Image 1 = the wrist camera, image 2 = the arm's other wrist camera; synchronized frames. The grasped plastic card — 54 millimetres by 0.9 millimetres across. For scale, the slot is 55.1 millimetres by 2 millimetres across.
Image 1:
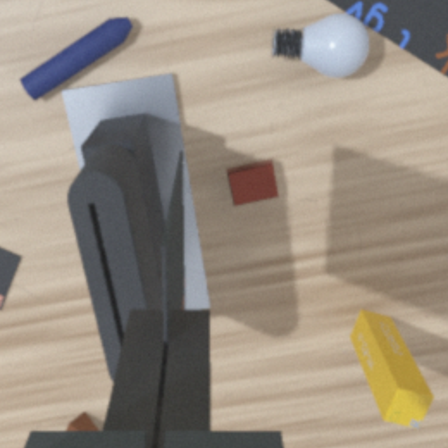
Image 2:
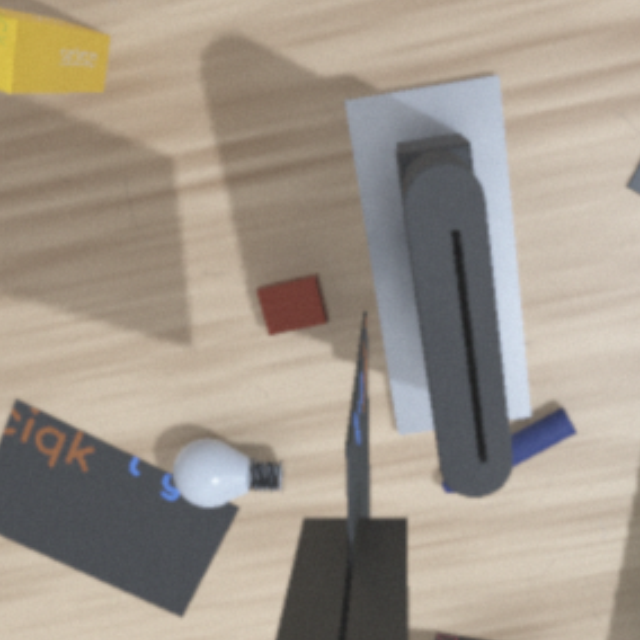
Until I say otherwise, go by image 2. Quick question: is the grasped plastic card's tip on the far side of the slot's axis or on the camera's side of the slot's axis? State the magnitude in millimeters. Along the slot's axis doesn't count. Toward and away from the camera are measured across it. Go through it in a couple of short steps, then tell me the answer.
Image 2: leading end at [367, 423], slot at [469, 352]
Image 1: leading end at [182, 237], slot at [109, 285]
Let g be the gap along the axis, d the offset away from image 2's camera, and s the offset to the right in image 2
s ≈ -24.9 mm
In image 2 it looks 9.9 mm out along the axis: 0.26 g + 0.94 d + 0.21 s = 9.9
In image 1 it looks -21.4 mm out along the axis: 0.41 g - 0.84 d + 0.35 s = -21.4
Solving: g = 1.3 mm, d = 15.7 mm
So: far side, 15.7 mm
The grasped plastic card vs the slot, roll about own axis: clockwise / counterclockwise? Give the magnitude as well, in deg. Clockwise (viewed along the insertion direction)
clockwise, 9 degrees
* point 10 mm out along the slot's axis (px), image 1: [106, 298]
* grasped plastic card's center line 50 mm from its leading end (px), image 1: [175, 301]
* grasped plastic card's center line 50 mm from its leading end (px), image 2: [360, 510]
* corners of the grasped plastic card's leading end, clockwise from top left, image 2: [363, 316], [367, 316], [371, 520], [367, 520]
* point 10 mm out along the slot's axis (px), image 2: [472, 364]
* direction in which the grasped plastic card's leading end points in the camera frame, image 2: [-0.01, -0.45, 0.89]
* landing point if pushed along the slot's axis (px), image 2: [367, 422]
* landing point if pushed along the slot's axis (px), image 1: [183, 236]
